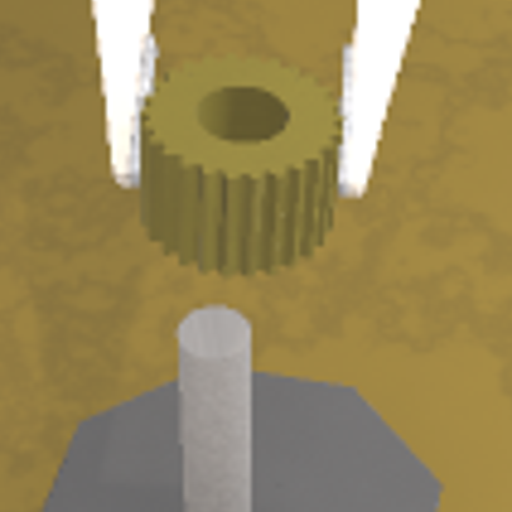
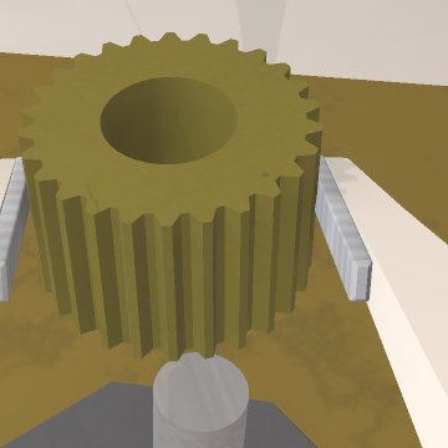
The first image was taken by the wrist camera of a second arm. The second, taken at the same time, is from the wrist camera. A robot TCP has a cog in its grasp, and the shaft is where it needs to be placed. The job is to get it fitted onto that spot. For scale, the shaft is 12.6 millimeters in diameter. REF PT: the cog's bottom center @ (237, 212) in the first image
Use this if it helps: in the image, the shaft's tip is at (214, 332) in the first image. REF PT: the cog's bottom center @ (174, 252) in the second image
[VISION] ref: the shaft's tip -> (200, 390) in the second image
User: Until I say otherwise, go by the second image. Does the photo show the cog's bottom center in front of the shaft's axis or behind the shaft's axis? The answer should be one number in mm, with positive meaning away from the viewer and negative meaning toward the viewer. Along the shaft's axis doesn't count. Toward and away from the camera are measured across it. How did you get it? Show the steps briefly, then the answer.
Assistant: The second image: bottom at (174, 252), shaft at (200, 390)
The first image: bottom at (237, 212), shaft at (214, 332)
Let g be the gap along the axis, d the offset away from the second image's camera, and s the offset to the right in the second image
s ≈ -4.0 mm
In the second image it looks 15.1 mm out along the axis: 0.59 g + 0.81 d + 0.02 s = 15.1
In the first image it looks 19.0 mm out along the axis: 0.7 g - 0.7 d + 0.13 s = 19.0
Solving: g = 27.0 mm, d = -0.9 mm
Final answer: -0.9
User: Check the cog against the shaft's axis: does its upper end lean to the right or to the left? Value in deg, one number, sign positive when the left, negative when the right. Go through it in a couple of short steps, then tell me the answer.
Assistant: Bottom at (174, 252)
10 mm back along its center line: (171, 188)
If it were straight, that would be at (176, 188)
The difference has a component of 4.4 px to the left
At about 9.29 px/mm, that's 4.4 / 9.29 = 0.5 mm
Its upper end leans asin(0.5 / 10) = 3° that way, so its bottom points to the right
Final answer: 3
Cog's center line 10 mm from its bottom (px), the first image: (240, 163)
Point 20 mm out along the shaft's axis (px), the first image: (212, 245)
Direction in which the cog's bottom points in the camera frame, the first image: [-0.09, 0.74, 0.67]
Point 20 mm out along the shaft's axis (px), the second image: (206, 288)
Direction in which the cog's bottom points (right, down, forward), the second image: [0.06, 0.76, 0.65]
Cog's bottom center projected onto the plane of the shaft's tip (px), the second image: (170, 393)
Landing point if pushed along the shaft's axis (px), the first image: (238, 331)
